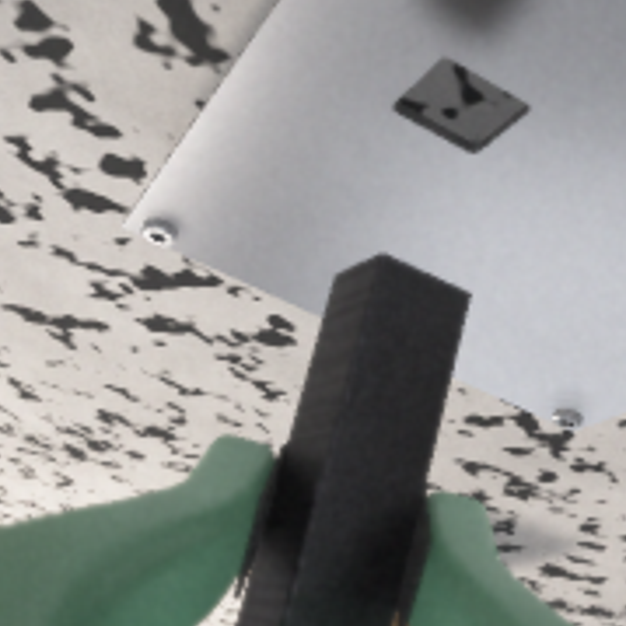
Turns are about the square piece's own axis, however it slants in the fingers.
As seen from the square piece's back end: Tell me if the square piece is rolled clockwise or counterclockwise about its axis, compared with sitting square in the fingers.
clockwise
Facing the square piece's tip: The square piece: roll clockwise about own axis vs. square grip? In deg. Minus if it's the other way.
-23
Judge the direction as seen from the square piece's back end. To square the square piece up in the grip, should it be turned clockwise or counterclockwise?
counterclockwise
